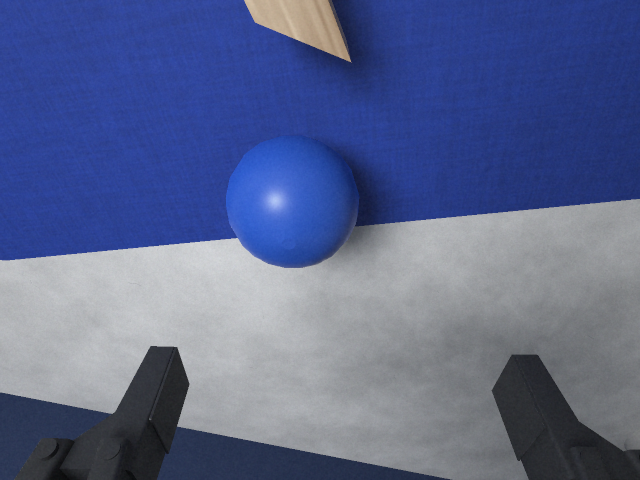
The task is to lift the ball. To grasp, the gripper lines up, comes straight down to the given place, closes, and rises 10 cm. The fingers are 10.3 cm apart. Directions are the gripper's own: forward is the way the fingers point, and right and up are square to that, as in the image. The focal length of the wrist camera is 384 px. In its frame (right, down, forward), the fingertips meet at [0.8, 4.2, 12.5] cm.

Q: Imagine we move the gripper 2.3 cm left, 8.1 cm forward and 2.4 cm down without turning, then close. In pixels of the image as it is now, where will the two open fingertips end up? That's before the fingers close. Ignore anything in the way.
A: [192, 257] and [387, 262]

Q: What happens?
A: It slips out of the fingers as they lift.
